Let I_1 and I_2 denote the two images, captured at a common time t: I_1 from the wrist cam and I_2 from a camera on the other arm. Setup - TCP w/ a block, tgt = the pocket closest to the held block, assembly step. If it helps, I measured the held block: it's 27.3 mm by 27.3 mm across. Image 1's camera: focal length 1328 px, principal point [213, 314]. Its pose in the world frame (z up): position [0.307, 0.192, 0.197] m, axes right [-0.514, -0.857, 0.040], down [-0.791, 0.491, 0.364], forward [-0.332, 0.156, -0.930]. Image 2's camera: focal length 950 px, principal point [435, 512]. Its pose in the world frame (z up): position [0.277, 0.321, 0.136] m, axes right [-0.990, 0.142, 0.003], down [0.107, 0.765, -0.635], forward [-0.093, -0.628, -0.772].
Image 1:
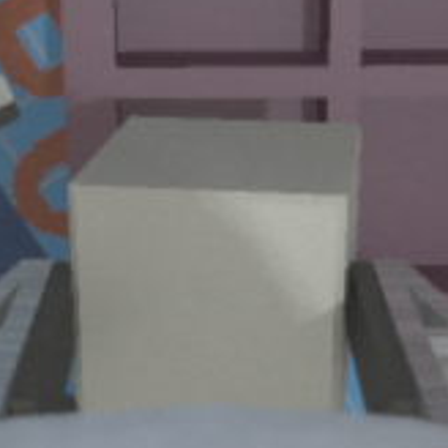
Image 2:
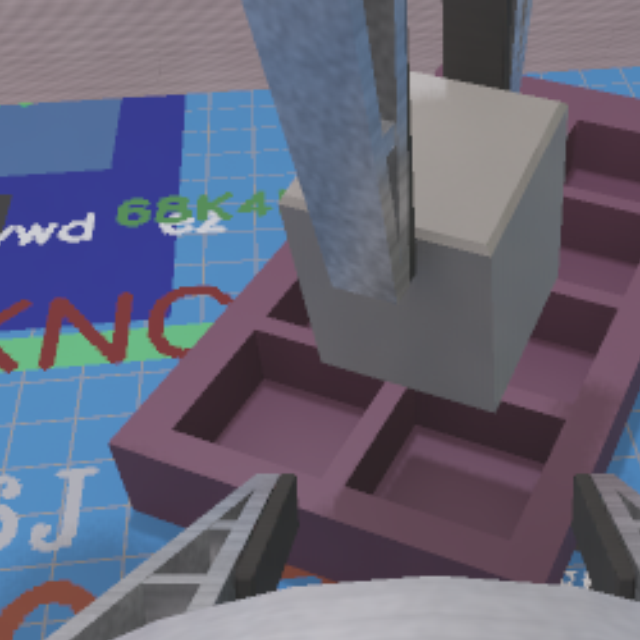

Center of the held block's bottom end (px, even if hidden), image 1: [244, 229]
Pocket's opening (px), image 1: [222, 199]
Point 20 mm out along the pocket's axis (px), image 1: [229, 244]
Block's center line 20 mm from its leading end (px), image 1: [221, 284]
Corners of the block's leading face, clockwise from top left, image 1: [139, 122], [353, 129], [345, 332], [143, 321]
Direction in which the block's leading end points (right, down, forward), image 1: [0.15, -0.36, 0.92]
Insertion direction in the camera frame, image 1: [-0.04, -0.36, 0.93]
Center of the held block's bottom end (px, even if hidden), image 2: [442, 321]
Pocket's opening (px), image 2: [458, 451]
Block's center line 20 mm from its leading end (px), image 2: [432, 220]
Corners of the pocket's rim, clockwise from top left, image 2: [414, 375], [566, 419], [509, 540], [343, 486]
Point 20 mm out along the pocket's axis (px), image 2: [461, 362]
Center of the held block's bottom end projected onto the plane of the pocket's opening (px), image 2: [440, 439]
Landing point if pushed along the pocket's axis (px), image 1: [233, 173]
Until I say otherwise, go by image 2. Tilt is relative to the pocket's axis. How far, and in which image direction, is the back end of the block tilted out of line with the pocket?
3.9° to the left
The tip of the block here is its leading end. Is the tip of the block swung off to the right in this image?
Yes.
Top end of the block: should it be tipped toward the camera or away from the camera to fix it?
away
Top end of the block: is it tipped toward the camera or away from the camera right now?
toward
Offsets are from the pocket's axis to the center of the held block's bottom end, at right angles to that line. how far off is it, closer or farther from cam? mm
farther, 2.8 mm
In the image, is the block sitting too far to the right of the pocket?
No
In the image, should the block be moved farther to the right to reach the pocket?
Yes
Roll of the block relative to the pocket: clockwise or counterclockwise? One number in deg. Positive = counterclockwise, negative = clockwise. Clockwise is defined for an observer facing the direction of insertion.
0.0
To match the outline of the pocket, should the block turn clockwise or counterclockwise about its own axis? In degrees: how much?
0.0°
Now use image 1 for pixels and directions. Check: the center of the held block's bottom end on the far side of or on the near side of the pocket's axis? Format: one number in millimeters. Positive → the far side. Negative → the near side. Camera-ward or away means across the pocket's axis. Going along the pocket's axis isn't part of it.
-3.5
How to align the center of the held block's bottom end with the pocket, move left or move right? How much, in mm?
2.2 mm left
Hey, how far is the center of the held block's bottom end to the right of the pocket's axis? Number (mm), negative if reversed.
2.2
